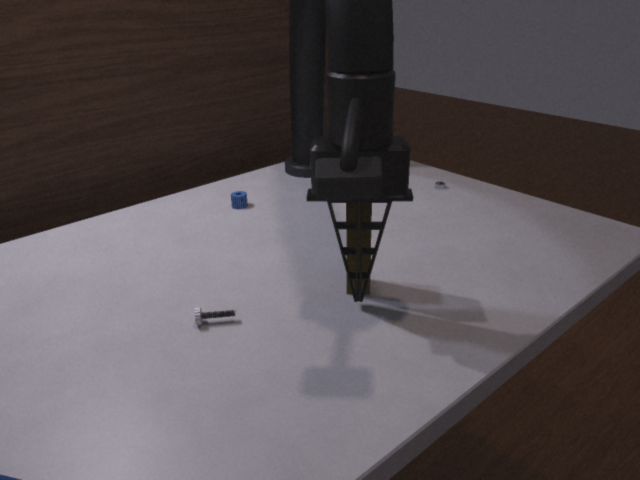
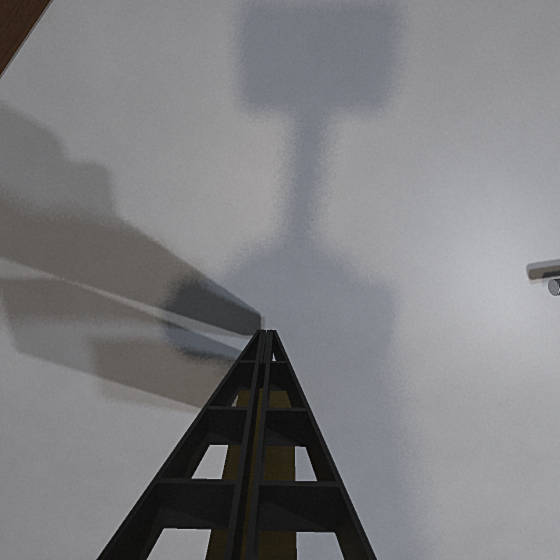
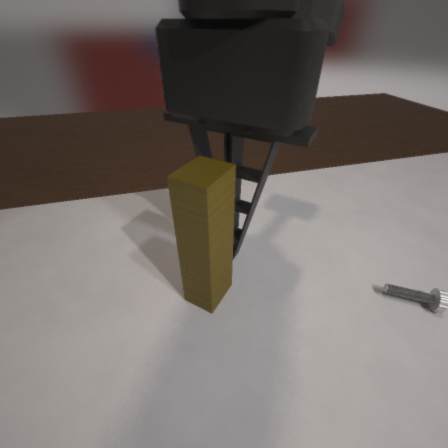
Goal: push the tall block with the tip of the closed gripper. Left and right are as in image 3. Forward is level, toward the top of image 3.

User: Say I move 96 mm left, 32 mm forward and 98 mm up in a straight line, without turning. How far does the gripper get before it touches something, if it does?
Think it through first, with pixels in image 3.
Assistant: Path of the gripper's tip: [231, 255] to [118, 144]
Height above the table: 10 mm to 108 mm
Nothing is in the way.
Answer: All the way
